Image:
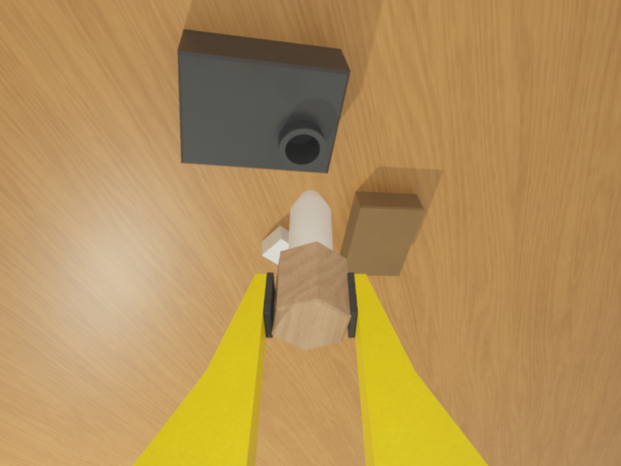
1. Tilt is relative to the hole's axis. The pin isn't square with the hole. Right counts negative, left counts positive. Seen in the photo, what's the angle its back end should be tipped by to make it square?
-6°
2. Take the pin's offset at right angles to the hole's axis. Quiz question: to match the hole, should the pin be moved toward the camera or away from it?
Away from it
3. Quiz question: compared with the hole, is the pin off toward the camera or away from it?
Toward it
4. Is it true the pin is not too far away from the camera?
Yes
